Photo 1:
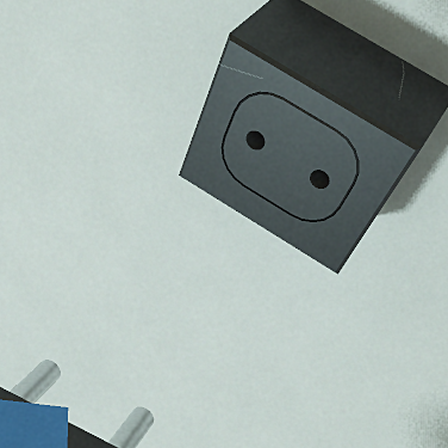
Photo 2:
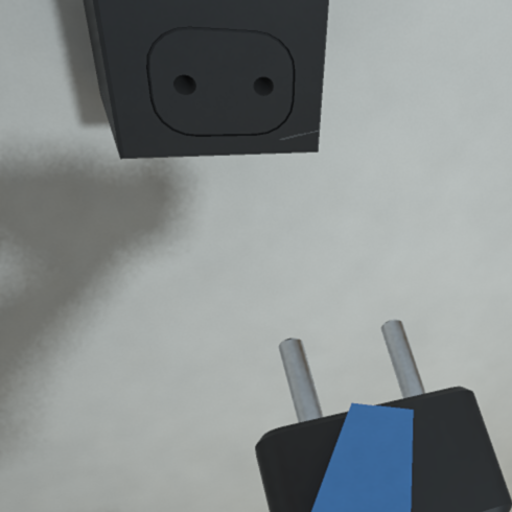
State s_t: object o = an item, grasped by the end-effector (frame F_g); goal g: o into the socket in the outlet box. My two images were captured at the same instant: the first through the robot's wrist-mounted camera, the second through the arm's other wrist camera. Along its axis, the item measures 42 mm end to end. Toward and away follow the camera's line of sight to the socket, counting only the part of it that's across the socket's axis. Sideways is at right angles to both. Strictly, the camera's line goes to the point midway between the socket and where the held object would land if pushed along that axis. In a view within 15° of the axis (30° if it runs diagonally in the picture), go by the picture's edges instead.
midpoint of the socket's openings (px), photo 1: (287, 159)
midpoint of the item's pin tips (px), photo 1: (97, 392)
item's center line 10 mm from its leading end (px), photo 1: (71, 421)
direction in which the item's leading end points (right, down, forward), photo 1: [0.35, -0.46, 0.81]
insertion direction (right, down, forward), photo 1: [0.49, -0.63, 0.61]
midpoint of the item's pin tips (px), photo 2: (342, 332)
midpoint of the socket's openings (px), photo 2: (225, 85)
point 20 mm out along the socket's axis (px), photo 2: (246, 128)
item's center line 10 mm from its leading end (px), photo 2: (356, 380)
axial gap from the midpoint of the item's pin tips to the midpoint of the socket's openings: 89.1 mm
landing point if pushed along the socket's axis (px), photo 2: (220, 85)
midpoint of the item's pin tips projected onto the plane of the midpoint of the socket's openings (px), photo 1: (291, 162)

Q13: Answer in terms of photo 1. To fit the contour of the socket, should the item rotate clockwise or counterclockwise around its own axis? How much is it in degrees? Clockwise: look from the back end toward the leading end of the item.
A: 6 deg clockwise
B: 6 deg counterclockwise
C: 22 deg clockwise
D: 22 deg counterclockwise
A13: A

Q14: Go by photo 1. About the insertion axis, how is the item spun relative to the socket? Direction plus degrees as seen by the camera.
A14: CCW 6°

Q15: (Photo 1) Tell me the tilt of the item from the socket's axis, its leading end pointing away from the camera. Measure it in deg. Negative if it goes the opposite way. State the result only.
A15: 17

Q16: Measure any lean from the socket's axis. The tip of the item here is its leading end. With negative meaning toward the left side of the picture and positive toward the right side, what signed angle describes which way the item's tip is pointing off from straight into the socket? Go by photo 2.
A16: +9°
